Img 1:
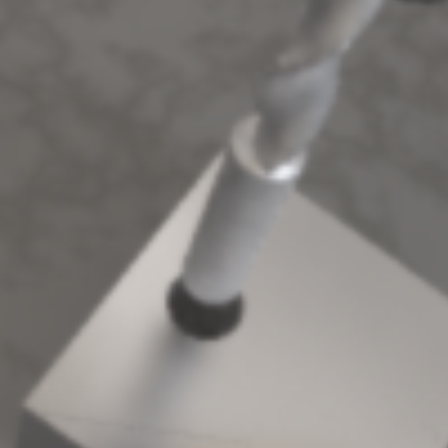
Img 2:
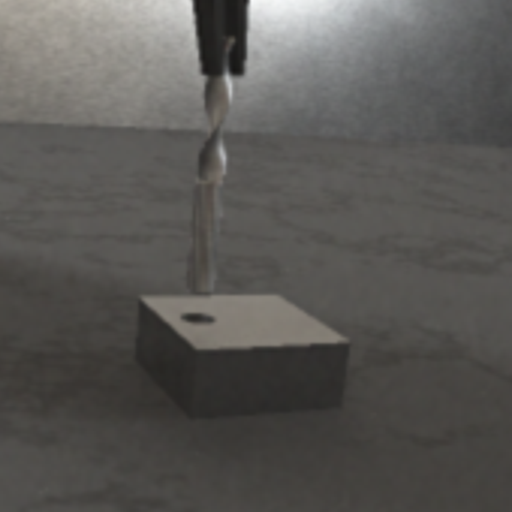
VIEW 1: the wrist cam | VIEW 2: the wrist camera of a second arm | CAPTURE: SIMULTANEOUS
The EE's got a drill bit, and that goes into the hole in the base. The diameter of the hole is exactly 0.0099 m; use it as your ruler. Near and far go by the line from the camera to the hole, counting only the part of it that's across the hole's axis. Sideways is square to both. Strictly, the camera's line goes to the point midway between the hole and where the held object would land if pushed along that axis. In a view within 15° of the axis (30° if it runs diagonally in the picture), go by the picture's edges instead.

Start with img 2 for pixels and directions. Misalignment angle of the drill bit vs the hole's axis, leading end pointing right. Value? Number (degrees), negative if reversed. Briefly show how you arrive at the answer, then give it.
Leading end at [199, 291]
50 mm back along its center line: [216, 108]
If it were straight, that would be at [217, 108]
The difference has a component of 0.7 px left
At about 3.79 px/mm, that's 0.7 / 3.79 = 0.2 mm
Its upper end leans asin(0.2 / 50) = 0° that way
=> 0
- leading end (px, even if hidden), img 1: [211, 276]
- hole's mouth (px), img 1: [205, 303]
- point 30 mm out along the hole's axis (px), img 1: [258, 186]
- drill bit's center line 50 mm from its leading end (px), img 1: [320, 27]
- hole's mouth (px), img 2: [198, 318]
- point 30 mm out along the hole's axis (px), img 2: [208, 212]
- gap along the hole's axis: 7.9 mm
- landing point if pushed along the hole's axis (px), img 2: [196, 319]
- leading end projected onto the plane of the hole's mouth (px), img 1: [199, 303]
